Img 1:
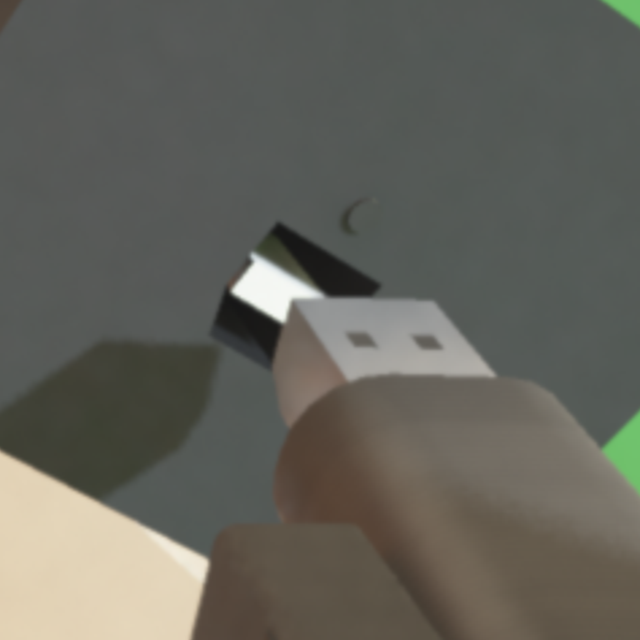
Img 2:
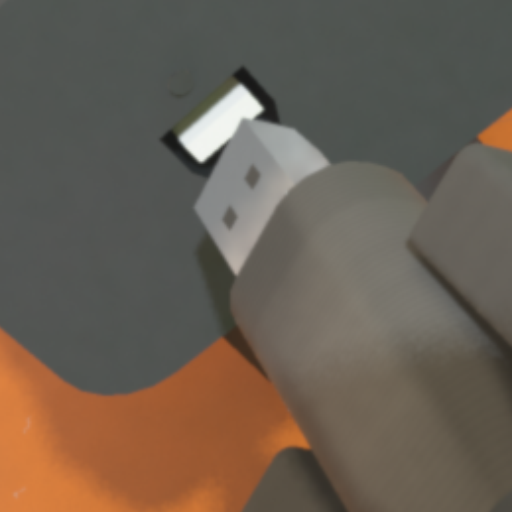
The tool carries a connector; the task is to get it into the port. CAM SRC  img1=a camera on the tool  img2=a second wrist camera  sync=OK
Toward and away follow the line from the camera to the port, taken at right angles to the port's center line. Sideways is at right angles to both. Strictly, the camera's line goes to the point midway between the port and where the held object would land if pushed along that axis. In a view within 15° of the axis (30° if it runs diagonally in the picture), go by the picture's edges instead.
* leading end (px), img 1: (343, 356)
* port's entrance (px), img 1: (287, 305)
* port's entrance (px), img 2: (227, 131)
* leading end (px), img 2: (258, 171)
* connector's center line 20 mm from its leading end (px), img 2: (364, 315)
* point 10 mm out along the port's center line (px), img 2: (273, 185)
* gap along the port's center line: 8.6 mm
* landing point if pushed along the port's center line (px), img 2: (219, 126)
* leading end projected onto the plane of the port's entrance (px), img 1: (294, 292)
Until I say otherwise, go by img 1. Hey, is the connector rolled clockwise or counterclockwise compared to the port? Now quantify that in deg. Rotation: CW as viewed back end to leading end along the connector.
28° counterclockwise
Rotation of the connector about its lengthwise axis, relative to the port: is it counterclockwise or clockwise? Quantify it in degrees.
28° counterclockwise
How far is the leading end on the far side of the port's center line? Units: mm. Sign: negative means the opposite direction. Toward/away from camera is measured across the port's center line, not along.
-0.4
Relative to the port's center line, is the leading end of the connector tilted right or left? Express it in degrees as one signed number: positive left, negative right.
-1
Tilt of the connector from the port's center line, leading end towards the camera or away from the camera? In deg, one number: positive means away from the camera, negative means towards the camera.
+2
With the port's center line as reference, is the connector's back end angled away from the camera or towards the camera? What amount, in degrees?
2° towards
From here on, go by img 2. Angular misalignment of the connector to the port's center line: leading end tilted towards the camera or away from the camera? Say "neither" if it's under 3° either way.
neither
